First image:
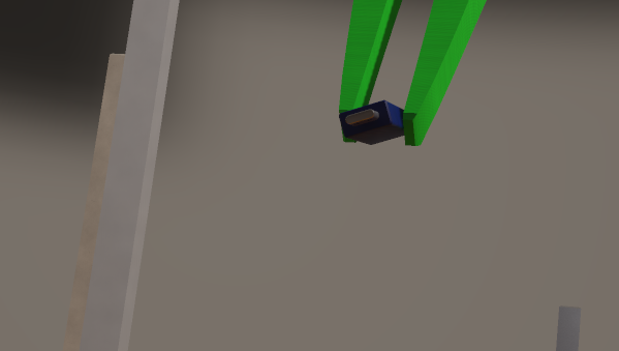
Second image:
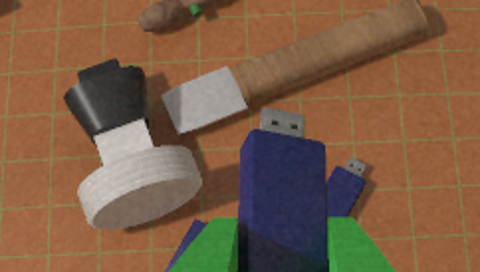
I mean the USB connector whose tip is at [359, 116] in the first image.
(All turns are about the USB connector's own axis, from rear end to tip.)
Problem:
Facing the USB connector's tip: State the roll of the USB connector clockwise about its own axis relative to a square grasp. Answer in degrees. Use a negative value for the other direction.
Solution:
-19.2
